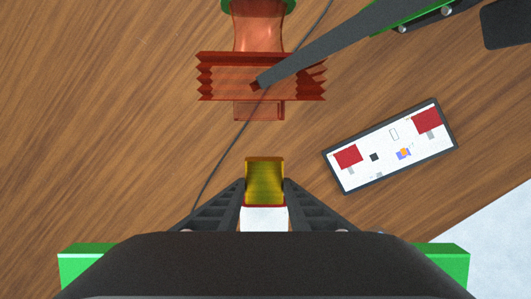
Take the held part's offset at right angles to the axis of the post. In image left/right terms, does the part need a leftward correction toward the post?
No
